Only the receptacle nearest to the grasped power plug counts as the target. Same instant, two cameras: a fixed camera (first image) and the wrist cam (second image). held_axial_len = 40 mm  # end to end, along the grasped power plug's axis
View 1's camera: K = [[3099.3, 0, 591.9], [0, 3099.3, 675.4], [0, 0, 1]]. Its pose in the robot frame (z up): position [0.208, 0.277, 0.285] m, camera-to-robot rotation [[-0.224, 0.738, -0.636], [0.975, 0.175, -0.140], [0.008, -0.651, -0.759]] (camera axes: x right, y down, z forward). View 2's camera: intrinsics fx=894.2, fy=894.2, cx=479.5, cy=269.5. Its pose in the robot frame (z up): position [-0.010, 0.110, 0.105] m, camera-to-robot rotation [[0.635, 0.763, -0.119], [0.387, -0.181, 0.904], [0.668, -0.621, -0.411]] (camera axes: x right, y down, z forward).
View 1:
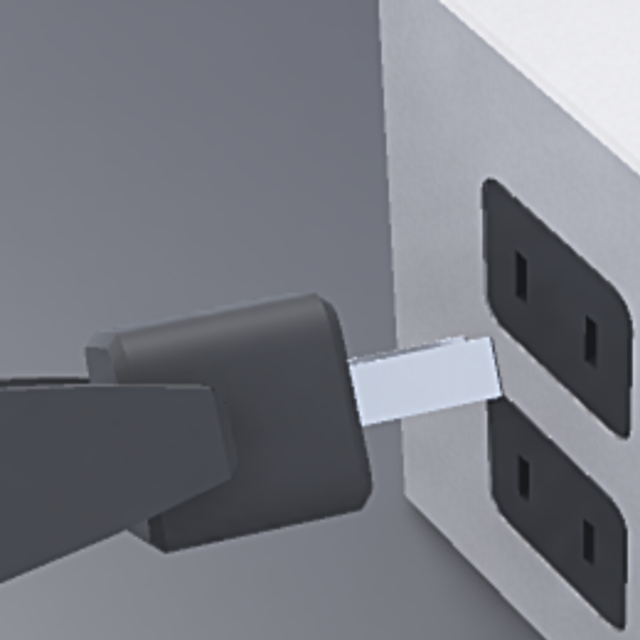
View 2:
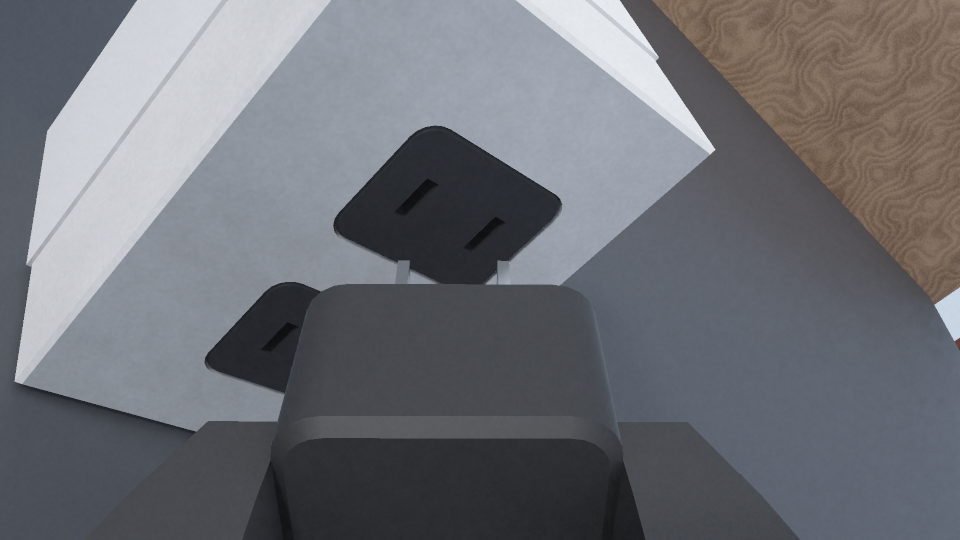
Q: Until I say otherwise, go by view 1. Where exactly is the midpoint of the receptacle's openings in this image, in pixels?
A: [555, 310]
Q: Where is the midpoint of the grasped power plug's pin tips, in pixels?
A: [484, 364]
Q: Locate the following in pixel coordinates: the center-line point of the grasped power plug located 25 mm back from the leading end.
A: [257, 412]
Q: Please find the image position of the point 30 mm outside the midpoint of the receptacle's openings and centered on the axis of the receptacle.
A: [323, 426]
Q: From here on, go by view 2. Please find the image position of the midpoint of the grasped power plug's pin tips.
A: [453, 279]
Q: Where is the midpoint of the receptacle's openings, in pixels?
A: [451, 217]
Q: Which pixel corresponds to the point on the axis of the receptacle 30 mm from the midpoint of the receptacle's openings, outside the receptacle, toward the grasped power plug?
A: [507, 391]
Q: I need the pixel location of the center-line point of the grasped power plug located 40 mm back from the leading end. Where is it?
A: [447, 517]
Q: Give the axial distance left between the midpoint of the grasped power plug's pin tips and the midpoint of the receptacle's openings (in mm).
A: 10 mm
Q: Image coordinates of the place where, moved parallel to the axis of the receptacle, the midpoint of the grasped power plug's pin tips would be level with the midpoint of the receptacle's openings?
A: [438, 230]
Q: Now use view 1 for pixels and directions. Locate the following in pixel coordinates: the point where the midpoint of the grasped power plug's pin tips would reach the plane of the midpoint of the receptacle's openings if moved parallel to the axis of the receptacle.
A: [556, 328]
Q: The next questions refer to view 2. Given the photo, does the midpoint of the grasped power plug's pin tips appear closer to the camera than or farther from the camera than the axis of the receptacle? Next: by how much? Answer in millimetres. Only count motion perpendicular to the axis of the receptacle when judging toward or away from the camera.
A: farther, 2 mm
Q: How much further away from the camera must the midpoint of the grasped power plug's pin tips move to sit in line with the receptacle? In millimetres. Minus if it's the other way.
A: -2
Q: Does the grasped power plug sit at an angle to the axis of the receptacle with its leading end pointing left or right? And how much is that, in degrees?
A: right, 9.8°
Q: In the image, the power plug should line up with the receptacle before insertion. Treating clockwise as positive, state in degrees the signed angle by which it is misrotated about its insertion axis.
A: -41.1°
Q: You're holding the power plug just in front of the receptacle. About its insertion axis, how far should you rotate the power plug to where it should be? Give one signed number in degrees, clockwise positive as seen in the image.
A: +41.1°
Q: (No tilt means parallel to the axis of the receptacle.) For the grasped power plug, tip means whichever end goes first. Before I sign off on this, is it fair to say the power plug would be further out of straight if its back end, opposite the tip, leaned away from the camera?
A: No
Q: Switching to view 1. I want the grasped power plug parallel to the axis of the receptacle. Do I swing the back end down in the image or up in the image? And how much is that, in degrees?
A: down, 14.3°
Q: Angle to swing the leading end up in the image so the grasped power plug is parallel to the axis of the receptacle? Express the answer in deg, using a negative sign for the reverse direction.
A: +14.3
